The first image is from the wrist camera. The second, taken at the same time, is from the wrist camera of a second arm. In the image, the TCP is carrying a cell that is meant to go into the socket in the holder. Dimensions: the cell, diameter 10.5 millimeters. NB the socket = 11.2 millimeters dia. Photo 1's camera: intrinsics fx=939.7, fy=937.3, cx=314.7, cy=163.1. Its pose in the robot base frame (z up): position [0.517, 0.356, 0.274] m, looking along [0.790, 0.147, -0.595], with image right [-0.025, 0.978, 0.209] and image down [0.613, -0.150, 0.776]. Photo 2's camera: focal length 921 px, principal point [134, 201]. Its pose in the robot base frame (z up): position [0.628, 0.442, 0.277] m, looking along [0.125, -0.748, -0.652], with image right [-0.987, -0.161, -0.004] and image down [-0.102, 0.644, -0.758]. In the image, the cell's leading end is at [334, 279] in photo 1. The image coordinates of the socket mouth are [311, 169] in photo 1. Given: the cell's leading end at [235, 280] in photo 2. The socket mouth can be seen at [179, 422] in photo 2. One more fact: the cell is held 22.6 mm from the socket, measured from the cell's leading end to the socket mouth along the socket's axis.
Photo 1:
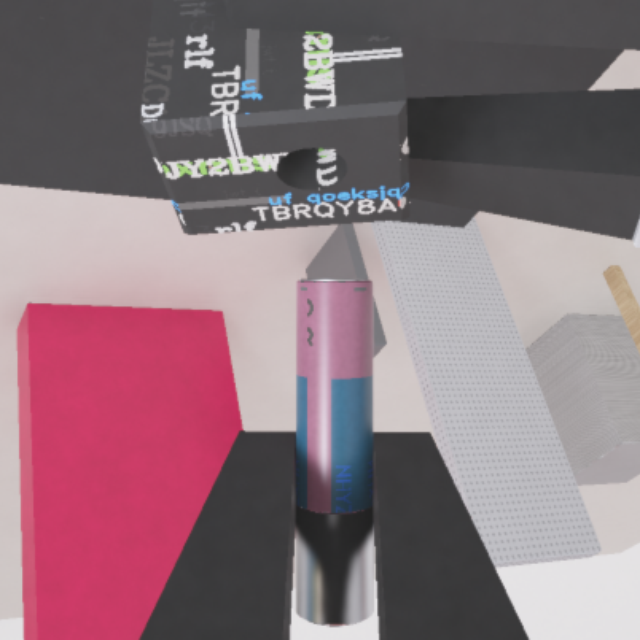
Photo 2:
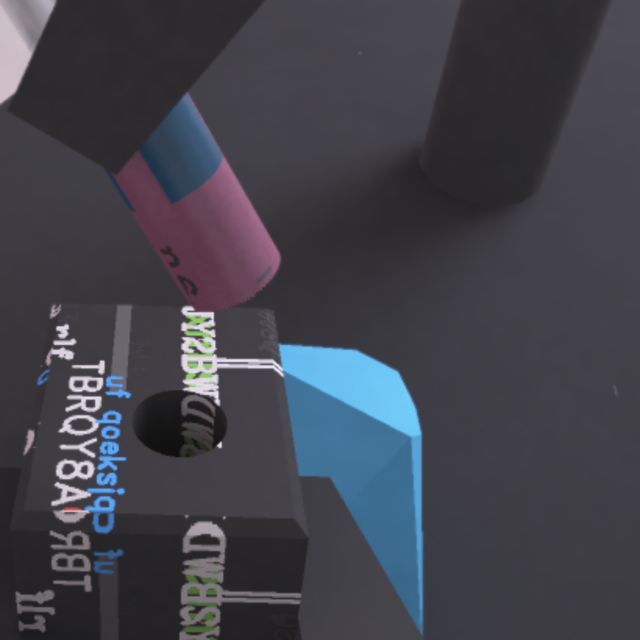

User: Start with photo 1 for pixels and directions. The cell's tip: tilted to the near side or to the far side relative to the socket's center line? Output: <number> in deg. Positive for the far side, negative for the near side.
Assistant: -30
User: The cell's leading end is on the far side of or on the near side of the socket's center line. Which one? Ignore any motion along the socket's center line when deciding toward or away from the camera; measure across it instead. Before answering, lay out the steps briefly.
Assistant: Photo 1: tip at [334, 279], socket at [311, 169]
Photo 2: tip at [235, 280], socket at [179, 422]
Let g be the gap along the axis, d the offset away from photo 1's camera, and s the offset to the right in photo 1
s ≈ 2.8 mm
In photo 1 it looks 15.1 mm out along the axis: 0.81 g + 0.59 d - 0.01 s = 15.1
In photo 2 it looks 5.2 mm across the axis (right is positive): -1.0 d - 0.04 s = 5.2
Solving: g = 22.5 mm, d = -5.3 mm
So: near side
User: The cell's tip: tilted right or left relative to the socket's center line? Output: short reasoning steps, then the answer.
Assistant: Tip at [334, 279]
30 mm back along its center line: [334, 503]
If it were straight, that would be at [343, 500]
The difference has a component of 8.5 px left
At about 7.92 px/mm, that's 8.5 / 7.92 = 1.1 mm
Its tail end leans asin(1.1 / 30) = 2° that way, so its tip points right
So: right
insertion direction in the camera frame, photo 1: [-0.02, -0.81, 0.59]
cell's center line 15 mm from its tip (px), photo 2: [163, 161]
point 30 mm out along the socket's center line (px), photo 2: [186, 200]
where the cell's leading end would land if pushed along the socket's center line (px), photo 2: [224, 442]
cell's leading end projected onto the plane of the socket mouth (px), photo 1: [329, 148]
